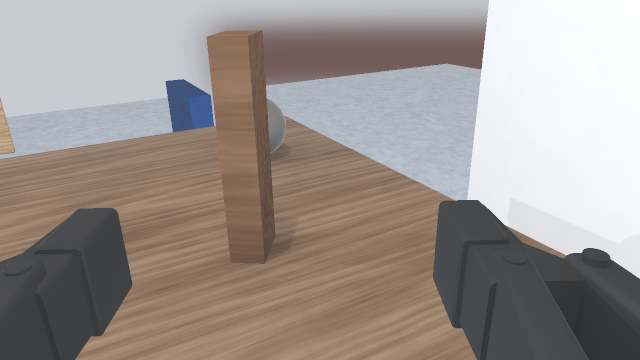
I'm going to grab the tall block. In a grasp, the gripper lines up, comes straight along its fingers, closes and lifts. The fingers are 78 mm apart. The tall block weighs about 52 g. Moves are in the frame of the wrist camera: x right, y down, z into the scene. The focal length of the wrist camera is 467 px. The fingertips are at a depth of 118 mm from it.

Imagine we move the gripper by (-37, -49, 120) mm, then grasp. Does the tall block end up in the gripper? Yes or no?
No

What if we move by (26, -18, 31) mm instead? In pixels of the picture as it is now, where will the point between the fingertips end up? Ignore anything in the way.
(371, 176)

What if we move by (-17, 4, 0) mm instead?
(212, 262)
